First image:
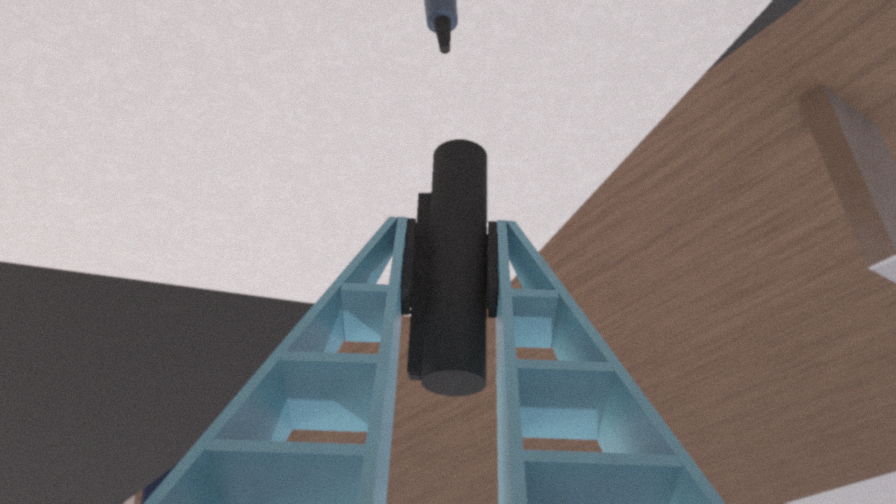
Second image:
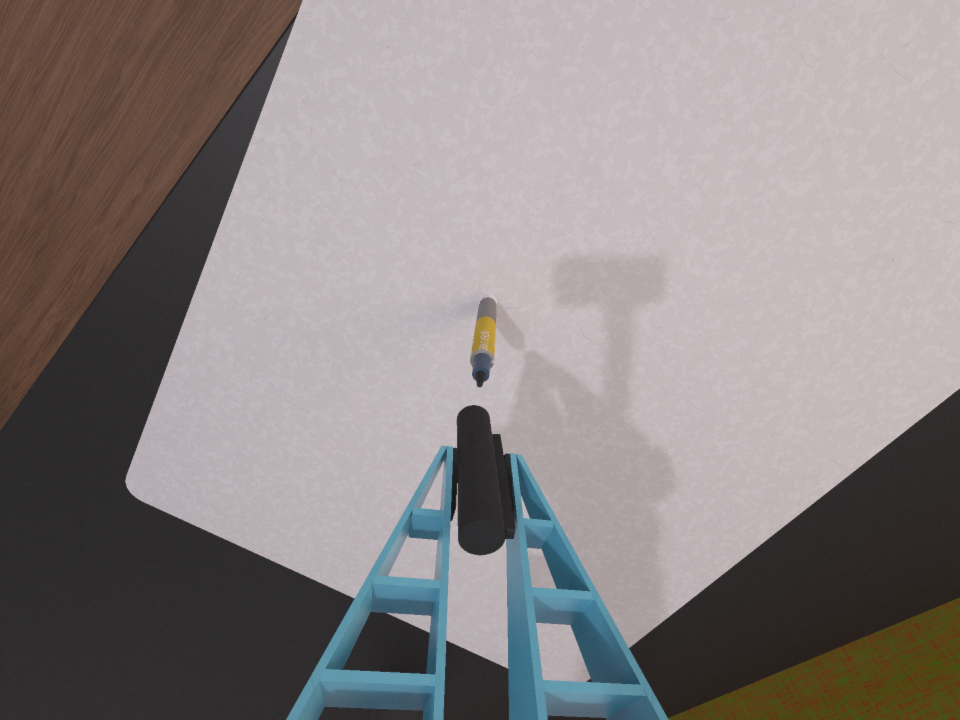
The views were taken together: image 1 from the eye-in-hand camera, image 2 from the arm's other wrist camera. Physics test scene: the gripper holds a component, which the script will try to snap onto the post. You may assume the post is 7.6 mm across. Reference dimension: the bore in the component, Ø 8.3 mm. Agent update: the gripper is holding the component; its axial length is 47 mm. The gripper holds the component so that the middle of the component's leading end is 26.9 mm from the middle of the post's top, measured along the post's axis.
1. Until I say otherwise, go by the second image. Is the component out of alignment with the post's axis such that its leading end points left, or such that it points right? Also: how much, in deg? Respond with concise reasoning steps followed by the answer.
Leading end at [473, 418]
30 mm back along its center line: [477, 484]
If it were straight, that would be at [466, 482]
The difference has a component of 12.1 px right
At about 3.94 px/mm, that's 12.1 / 3.94 = 3.1 mm
Its rear end leans asin(3.1 / 30) = 6° that way, so its leading end points left
Answer: Left, 6 degrees
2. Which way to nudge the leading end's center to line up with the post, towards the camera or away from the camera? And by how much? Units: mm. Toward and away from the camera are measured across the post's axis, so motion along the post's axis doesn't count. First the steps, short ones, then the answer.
The second image: leading end at [473, 418], post at [479, 384]
The first image: leading end at [460, 155], post at [445, 49]
Let g be the gap along the axis, d the offset away from the second image's camera, and s the offset to the right in the second image
s ≈ -0.9 mm
In the second image it looks 10.8 mm out along the axis: 0.47 g + 0.88 d + 0.01 s = 10.8
In the first image it looks 19.9 mm out along the axis: 0.69 g - 0.73 d = 19.9
Solving: g = 26.7 mm, d = -2.0 mm
Answer: Away, 2.0 mm
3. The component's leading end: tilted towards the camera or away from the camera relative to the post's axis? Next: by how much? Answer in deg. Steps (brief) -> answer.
Leading end at [473, 418]
30 mm back along its center line: [477, 484]
If it were straight, that would be at [466, 482]
The difference has a component of 1.0 px away from the camera
At about 3.13 px/mm, that's 1.0 / 3.13 = 0.3 mm
Its rear end leans asin(0.3 / 30) = 1° that way, so its leading end points towards the camera
Answer: Towards, 1 degree
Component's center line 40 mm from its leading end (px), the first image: [454, 343]
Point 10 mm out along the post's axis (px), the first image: [448, 85]
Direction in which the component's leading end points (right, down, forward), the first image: [0.03, -0.85, 0.53]
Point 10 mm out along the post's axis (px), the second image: [478, 398]
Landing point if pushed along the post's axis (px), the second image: [477, 379]
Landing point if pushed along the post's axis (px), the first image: [450, 56]
